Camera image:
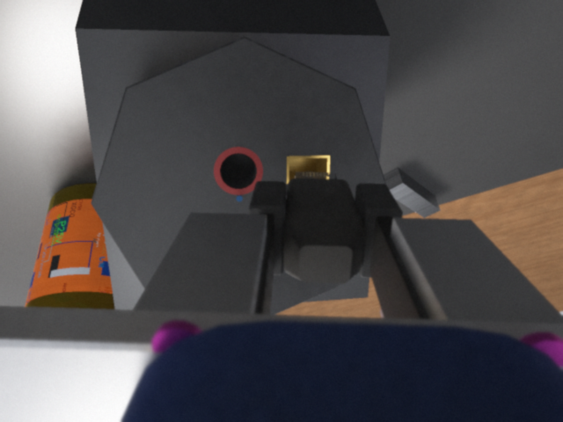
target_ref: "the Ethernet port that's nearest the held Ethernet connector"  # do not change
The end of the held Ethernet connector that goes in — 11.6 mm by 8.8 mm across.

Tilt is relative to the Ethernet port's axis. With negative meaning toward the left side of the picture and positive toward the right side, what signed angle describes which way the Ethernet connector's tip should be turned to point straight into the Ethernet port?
-10°
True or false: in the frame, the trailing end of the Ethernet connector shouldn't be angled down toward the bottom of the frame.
True
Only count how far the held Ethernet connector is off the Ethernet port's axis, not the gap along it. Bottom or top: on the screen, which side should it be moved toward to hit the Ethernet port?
top
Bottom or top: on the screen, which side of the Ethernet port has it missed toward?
bottom
